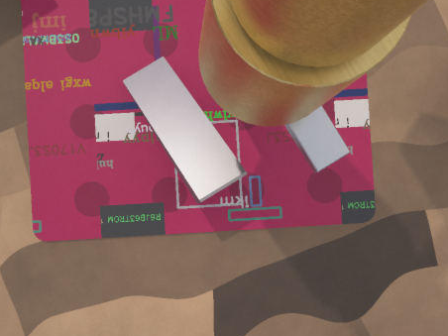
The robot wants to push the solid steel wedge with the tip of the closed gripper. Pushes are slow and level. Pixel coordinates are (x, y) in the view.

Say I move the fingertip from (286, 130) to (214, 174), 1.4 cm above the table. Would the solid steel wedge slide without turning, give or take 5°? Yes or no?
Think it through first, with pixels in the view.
In the view, it goes mostly left.
The center of mass is at (191, 144).
The push's line passes below the center of mass.
Pushing left, below the center of mass, turns it clockwise.
Answer: No
